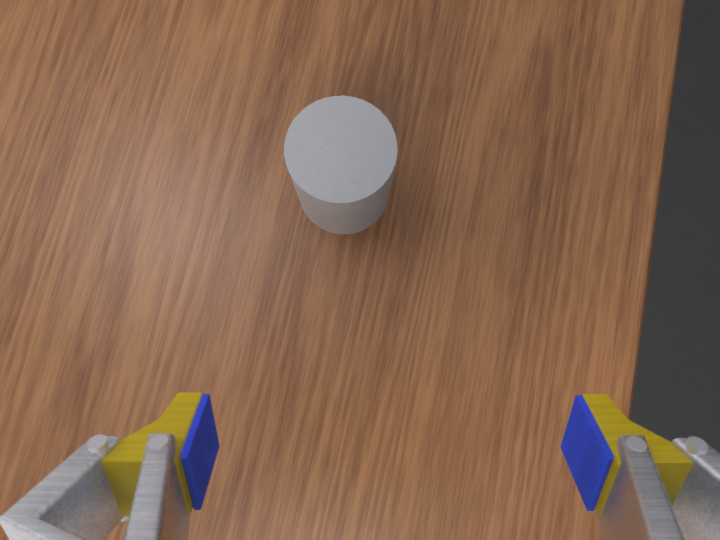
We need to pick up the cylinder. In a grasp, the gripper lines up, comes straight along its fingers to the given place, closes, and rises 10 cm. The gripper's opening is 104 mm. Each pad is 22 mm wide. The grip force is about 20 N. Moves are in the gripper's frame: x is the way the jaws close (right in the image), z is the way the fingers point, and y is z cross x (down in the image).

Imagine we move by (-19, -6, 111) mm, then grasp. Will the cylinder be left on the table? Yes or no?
Yes
